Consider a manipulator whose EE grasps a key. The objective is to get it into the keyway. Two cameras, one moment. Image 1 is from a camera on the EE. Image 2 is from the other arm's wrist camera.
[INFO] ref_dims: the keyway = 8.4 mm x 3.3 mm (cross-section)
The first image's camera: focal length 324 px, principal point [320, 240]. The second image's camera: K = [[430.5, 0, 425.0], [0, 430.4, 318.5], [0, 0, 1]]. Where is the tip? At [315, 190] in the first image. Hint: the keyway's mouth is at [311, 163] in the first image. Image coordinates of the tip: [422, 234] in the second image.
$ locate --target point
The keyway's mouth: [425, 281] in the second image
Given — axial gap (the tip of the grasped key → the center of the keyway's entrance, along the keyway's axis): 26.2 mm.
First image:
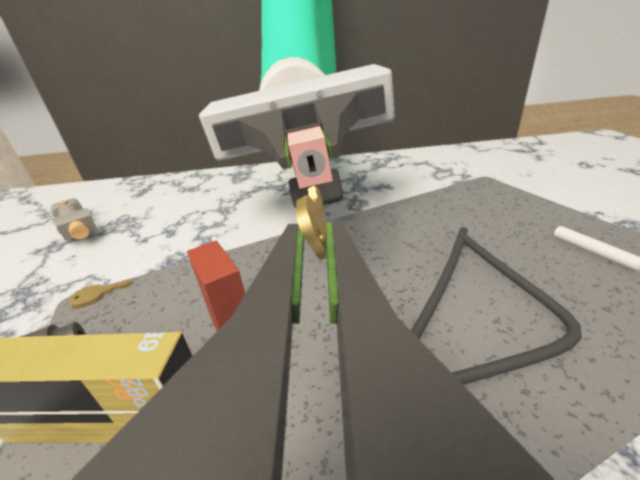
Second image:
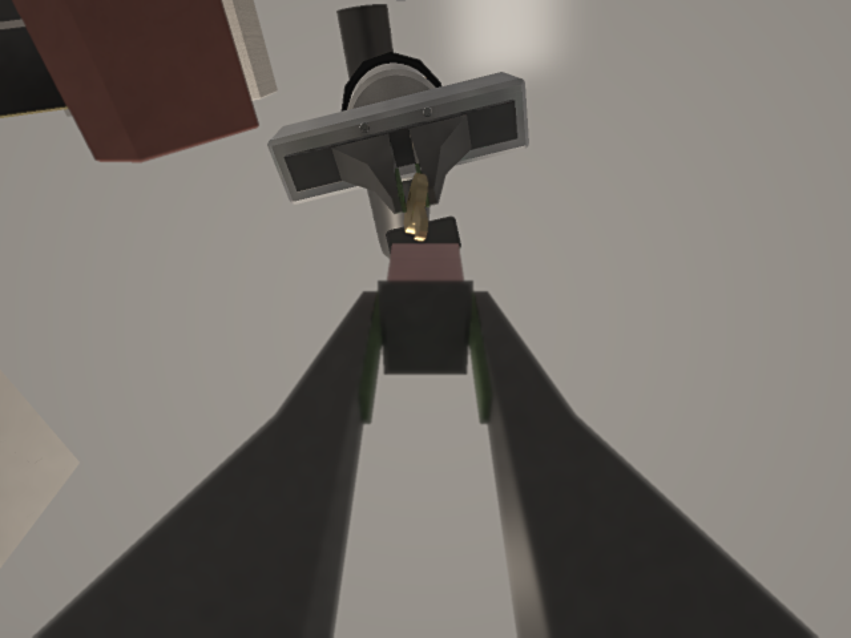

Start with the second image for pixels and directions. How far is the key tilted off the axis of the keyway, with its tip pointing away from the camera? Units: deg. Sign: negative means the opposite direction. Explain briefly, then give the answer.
Tip at [422, 234]
30 mm back along its center line: [415, 202]
If it were straight, that would be at [422, 202]
The difference has a component of 0.2 px farther from the camera
At about 2.66 px/mm, that's 0.2 / 2.66 = 0.1 mm
Its tail end leans asin(0.1 / 30) = 0° that way
Answer: 0
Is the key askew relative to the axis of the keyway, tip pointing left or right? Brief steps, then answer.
Tip at [422, 234]
30 mm back along its center line: [415, 202]
If it were straight, that would be at [422, 202]
The difference has a component of 7.9 px left
At about 2.71 px/mm, that's 7.9 / 2.71 = 2.9 mm
Its tail end leans asin(2.9 / 30) = 6° that way, so its tip points right
Answer: right
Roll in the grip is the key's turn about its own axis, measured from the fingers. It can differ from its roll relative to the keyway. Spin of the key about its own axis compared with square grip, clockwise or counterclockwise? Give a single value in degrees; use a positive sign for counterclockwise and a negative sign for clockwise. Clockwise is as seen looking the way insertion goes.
27
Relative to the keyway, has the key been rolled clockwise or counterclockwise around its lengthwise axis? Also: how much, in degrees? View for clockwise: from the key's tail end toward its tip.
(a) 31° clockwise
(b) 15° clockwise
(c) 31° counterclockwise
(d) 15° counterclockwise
d
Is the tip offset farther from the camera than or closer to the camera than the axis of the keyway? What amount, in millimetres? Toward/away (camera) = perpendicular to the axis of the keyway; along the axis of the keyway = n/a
closer, 1.9 mm
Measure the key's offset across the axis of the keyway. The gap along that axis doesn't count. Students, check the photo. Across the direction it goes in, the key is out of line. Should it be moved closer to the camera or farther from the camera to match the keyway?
Farther
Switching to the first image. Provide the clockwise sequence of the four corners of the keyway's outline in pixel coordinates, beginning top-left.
[306, 156], [313, 154], [316, 171], [309, 172]
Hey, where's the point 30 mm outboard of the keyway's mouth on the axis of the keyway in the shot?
[317, 189]
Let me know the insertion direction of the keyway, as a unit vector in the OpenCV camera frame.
[-0.11, -0.53, 0.84]
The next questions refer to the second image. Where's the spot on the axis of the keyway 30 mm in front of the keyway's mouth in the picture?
[425, 235]
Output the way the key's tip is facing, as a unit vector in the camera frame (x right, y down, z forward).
[0.10, 0.56, -0.82]
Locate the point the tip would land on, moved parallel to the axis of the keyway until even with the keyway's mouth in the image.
[421, 275]
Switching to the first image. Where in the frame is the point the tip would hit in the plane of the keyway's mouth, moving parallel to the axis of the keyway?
[310, 168]
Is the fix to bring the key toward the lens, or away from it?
Toward the lens, 1.9 mm.
